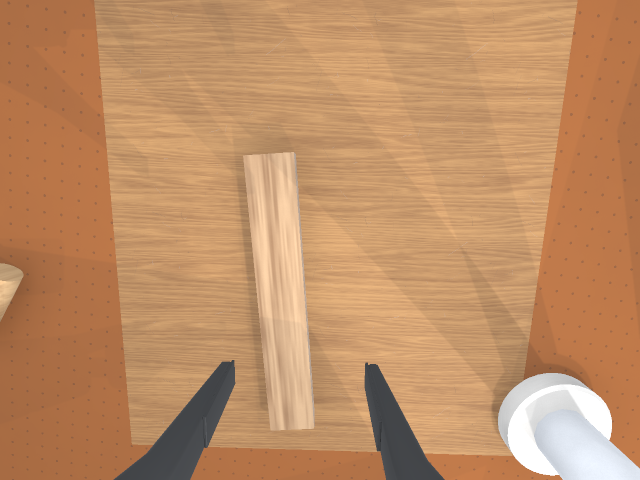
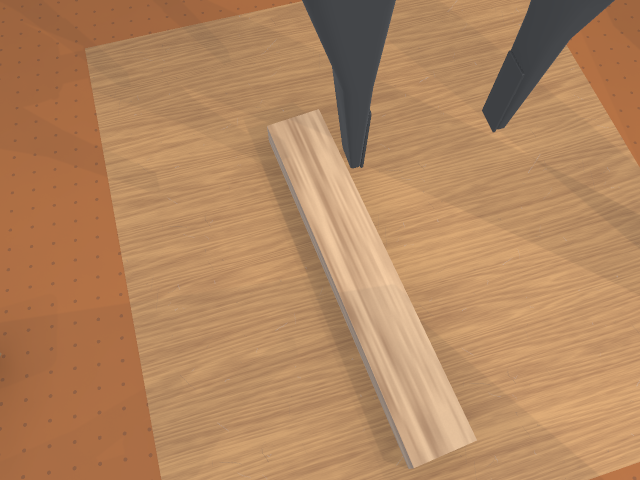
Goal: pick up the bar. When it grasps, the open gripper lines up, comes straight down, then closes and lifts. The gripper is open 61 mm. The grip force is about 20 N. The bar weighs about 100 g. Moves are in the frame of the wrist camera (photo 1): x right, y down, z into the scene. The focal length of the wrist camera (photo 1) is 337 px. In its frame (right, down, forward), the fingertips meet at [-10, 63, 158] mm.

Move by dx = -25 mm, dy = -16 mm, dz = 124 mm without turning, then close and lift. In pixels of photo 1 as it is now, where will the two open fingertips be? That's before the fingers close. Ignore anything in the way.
[242, 294] and [315, 296]

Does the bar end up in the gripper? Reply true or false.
true

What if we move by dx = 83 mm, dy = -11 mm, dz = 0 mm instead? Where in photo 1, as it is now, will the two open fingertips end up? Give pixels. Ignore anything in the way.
[411, 348] and [541, 350]
